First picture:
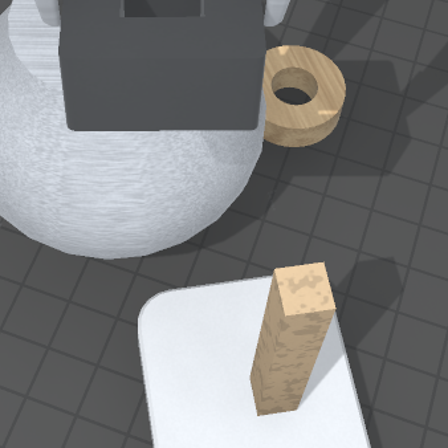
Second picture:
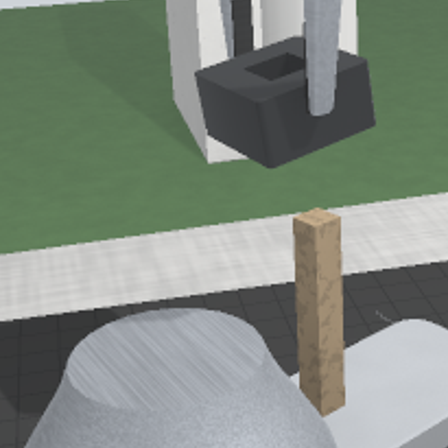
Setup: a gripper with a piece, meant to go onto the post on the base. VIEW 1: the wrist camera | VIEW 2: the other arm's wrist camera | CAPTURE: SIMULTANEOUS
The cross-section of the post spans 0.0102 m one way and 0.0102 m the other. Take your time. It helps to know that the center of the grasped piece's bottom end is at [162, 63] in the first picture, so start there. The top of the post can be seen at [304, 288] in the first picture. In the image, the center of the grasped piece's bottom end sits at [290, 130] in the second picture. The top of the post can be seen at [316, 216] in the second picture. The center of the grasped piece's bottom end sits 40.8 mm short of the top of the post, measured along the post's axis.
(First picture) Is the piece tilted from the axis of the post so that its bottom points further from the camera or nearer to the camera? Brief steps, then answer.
Bottom at [162, 63]
10 mm back along its center line: [162, 21]
If it were straight, that would be at [162, 27]
The difference has a component of 6.3 px further from the camera
At about 4.64 px/mm, that's 6.3 / 4.64 = 1.4 mm
Its rear end leans asin(1.4 / 10) = 8° that way, so its bottom points nearer to the camera
Final answer: Nearer
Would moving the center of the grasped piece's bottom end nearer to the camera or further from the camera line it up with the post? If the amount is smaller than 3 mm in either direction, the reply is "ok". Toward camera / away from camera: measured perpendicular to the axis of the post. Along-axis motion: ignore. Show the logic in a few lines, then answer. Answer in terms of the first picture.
The first picture: bottom at [162, 63], post at [304, 288]
The second picture: bottom at [290, 130], post at [316, 216]
Let g be the gap along the axis, d the offset away from the first picture's camera, and s the offset to the right in the first picture
s ≈ -32.0 mm
In the first picture it looks 30.4 mm out along the axis: 0.42 g + 0.89 d + 0.17 s = 30.4
In the second picture it looks 22.3 mm out along the axis: 0.92 g - 0.16 d + 0.36 s = 22.3
Solving: g = 40.4 mm, d = 21.2 mm
Final answer: Nearer
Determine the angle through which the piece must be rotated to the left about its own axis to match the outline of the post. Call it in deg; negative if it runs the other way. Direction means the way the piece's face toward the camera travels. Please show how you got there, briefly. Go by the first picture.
Across its bottom, its midline runs from [71, 63] to [253, 63]
Matched to the post, that would run from [72, 73] to [251, 53]
So it's rolled about 9° to the left
Final answer: -9
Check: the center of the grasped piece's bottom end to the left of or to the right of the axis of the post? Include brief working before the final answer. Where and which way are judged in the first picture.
Bottom at [162, 63], post at [304, 288]
Gap along the axis ≈ 40.8 mm
Pushed straight on, it lands at [162, 177]
Its miss has a component of 155.3 px to the left
Scale that way ≈ 4.86 px/mm
Offset = 155.3 / 4.86 = 32.0 mm
Final answer: Left
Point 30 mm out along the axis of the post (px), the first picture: [325, 218]
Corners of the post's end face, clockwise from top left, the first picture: [274, 268], [323, 262], [335, 308], [285, 315]
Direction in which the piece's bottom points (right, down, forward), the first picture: [0.00, 0.64, 0.77]
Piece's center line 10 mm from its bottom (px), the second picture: [284, 94]
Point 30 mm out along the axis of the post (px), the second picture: [313, 122]
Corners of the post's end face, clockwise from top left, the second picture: [292, 217], [317, 207], [340, 216], [315, 226]
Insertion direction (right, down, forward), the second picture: [0.03, 0.93, 0.38]
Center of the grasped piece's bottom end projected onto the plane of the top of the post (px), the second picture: [296, 273]
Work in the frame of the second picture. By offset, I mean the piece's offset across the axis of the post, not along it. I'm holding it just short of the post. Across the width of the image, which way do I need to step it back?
To the right.
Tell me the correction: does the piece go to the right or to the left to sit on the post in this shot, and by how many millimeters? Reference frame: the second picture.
To the right, 6.3 millimeters
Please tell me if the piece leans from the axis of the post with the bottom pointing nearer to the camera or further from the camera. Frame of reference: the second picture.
Further
